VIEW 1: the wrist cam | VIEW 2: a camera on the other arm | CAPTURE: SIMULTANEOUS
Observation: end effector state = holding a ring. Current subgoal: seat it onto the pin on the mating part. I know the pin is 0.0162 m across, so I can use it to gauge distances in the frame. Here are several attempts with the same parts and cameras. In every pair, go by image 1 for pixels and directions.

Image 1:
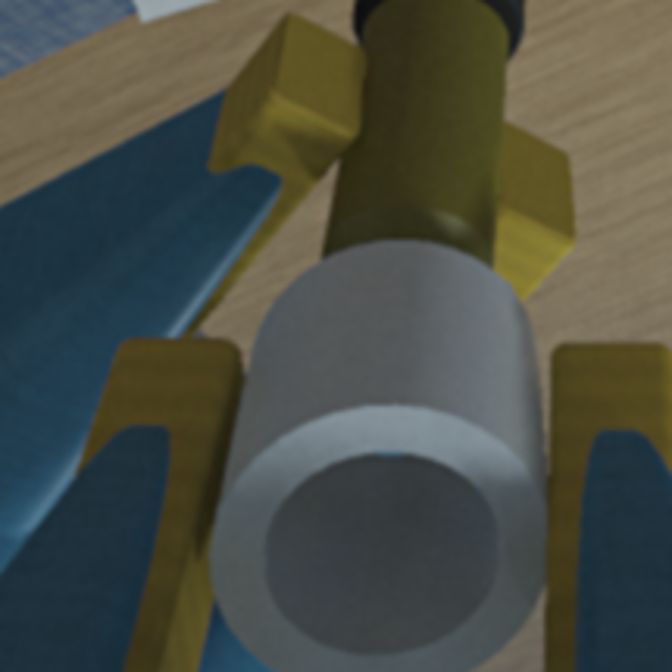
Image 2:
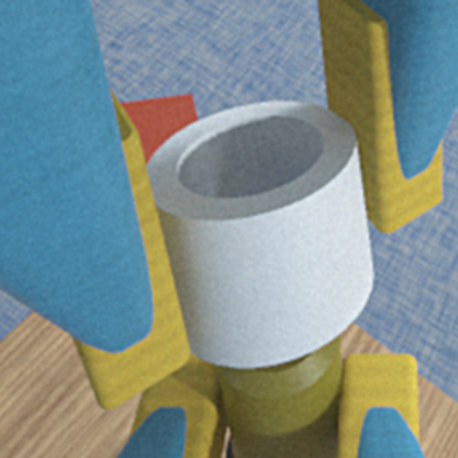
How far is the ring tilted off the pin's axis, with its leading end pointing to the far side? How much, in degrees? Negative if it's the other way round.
+18
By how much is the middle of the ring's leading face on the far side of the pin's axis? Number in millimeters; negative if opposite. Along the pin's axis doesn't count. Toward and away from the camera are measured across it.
+0.2
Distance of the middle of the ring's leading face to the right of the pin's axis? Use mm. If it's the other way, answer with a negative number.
+0.1
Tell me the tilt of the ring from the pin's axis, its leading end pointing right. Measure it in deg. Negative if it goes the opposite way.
-2

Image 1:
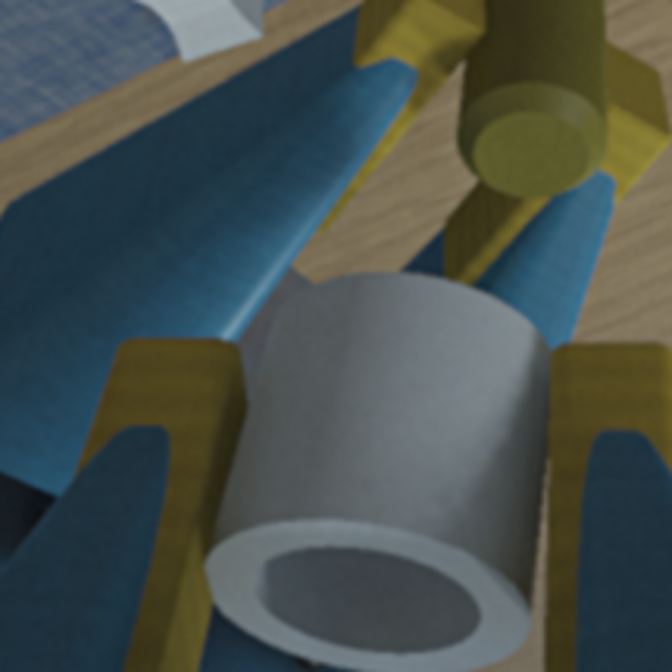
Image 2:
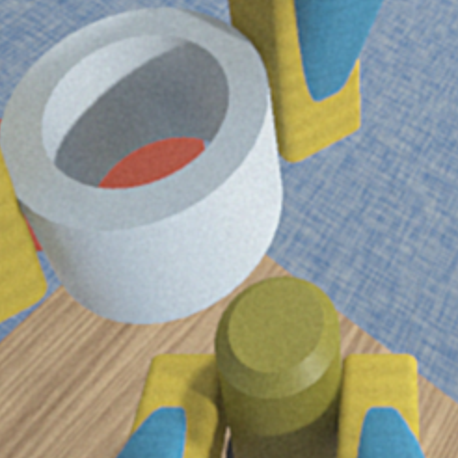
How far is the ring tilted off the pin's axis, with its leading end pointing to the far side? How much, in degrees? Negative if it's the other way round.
-8
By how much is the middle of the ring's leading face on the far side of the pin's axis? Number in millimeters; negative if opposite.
-3.2
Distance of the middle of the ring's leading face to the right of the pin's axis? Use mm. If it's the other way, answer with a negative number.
-9.6
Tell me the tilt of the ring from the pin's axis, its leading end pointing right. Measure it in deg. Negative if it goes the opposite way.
+4

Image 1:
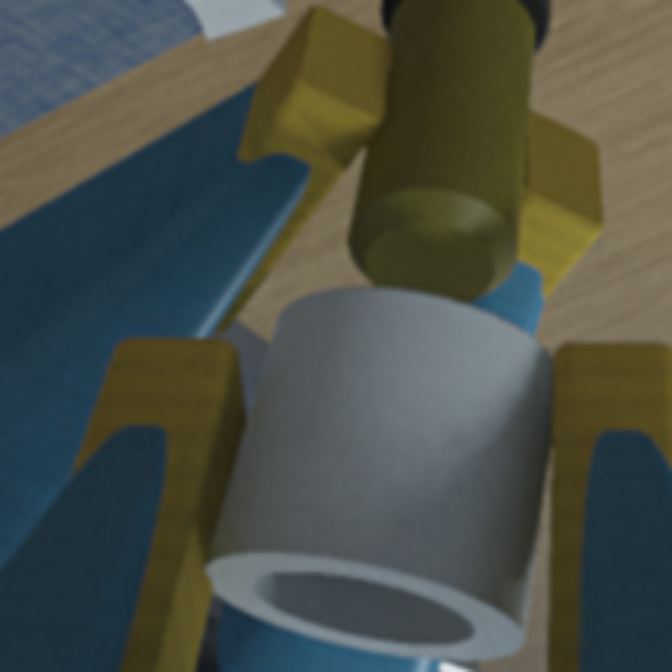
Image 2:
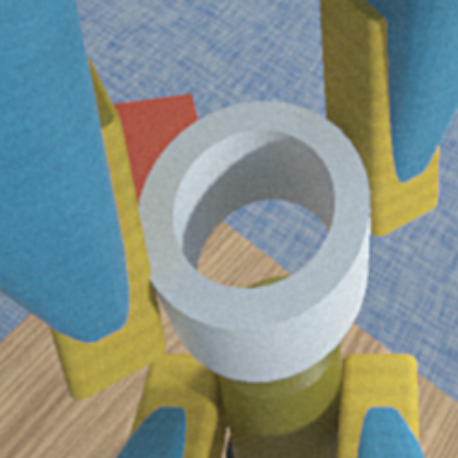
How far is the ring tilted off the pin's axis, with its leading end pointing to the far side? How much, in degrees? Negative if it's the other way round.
-14
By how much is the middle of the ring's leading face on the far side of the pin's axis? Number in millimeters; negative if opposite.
-1.7
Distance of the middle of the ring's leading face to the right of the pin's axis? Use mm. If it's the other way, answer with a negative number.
+0.1
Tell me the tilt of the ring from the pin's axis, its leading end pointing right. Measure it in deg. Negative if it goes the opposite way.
+4

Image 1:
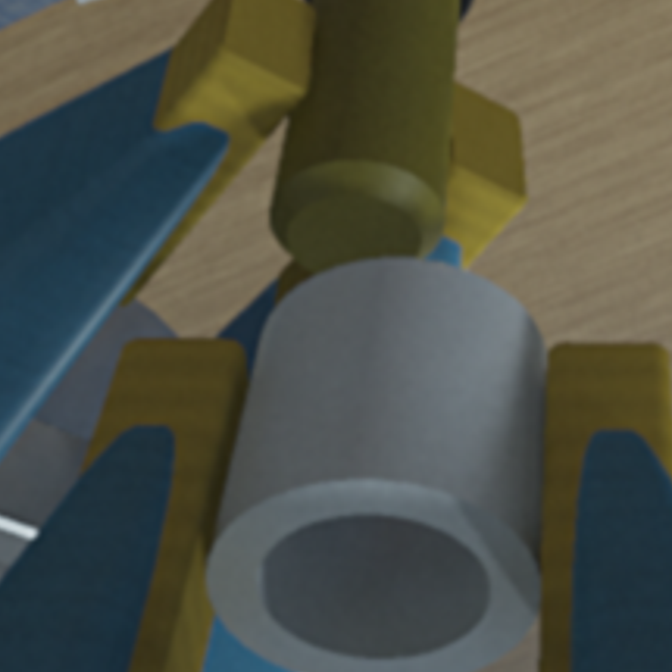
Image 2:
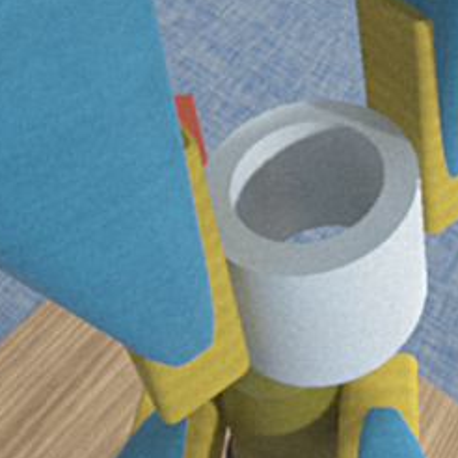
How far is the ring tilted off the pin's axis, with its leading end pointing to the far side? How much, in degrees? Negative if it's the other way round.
+4
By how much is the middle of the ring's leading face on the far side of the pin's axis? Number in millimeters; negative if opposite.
+3.5
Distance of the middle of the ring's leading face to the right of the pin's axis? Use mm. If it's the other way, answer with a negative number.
+5.6
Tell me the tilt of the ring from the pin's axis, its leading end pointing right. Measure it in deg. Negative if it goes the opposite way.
+2
